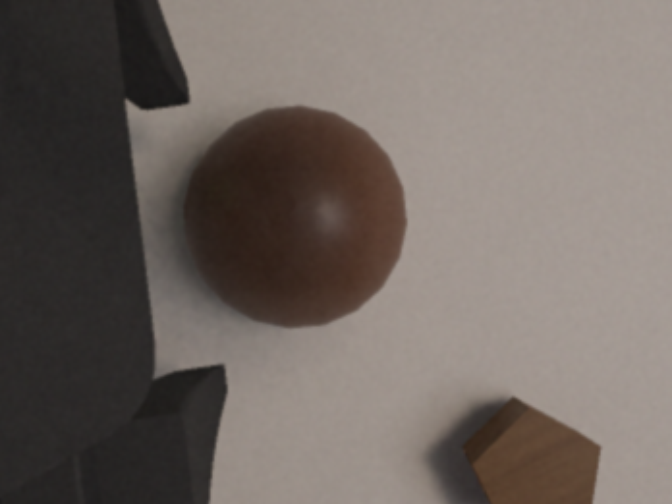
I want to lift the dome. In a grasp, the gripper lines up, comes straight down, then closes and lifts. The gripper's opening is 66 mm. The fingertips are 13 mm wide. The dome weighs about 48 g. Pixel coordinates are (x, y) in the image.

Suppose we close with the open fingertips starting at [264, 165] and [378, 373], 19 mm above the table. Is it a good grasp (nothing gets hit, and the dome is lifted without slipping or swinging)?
No.
